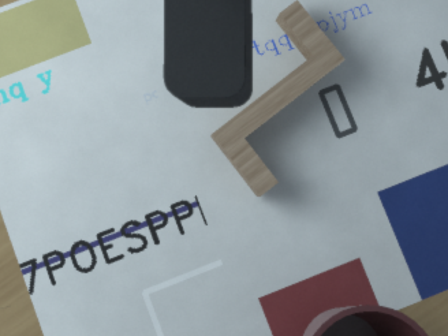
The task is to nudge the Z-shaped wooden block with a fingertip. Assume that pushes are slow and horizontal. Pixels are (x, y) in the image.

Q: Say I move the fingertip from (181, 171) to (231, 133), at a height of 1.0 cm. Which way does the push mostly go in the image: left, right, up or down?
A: right

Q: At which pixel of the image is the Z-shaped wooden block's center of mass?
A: (276, 98)

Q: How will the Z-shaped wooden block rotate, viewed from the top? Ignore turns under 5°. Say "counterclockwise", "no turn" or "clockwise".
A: no turn
